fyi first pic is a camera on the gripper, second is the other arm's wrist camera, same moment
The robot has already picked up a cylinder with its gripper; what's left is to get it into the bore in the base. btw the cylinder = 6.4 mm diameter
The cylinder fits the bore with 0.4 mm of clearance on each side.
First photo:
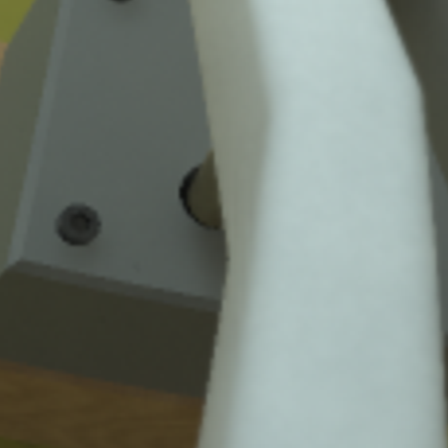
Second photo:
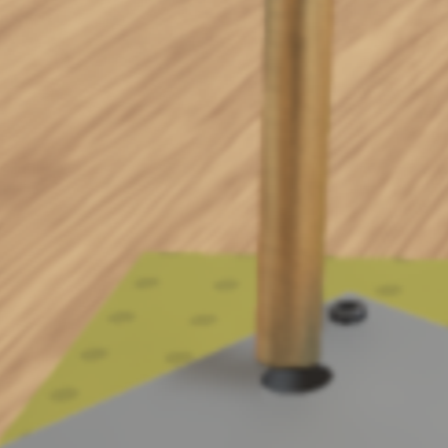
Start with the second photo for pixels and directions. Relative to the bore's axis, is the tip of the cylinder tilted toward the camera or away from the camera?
toward
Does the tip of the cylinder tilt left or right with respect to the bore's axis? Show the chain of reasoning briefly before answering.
Tip at [287, 361]
30 mm back along its center line: [298, 48]
If it were straight, that would be at [263, 58]
The difference has a component of 35.0 px right
At about 11.02 px/mm, that's 35.0 / 11.02 = 3.2 mm
Its rear end leans asin(3.2 / 30) = 6° that way, so its tip points left
Answer: left
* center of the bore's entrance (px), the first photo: [214, 195]
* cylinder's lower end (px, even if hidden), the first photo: [220, 199]
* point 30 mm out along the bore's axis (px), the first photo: [346, 65]
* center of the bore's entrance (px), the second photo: [296, 377]
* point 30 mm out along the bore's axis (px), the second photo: [273, 75]
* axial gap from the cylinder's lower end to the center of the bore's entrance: 1.5 mm
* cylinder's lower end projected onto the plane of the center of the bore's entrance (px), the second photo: [288, 375]
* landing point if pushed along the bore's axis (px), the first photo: [214, 205]
